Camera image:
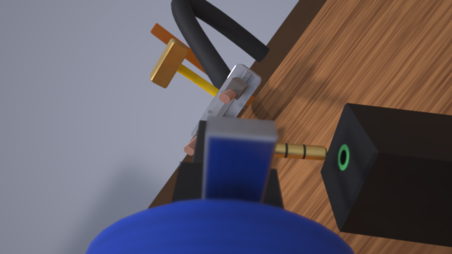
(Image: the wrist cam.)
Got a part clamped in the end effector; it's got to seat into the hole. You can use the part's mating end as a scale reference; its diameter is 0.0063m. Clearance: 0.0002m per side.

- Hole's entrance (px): (343, 157)
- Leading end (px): (325, 153)
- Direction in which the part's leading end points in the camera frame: [1.00, 0.07, -0.05]
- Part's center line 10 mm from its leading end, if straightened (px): (301, 150)
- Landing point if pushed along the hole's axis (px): (343, 155)

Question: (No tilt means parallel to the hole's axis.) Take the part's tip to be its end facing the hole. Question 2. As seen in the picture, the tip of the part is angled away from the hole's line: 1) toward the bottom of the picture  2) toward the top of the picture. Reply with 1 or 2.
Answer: 2

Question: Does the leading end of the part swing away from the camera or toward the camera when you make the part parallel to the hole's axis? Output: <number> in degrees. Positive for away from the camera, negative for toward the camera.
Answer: 1
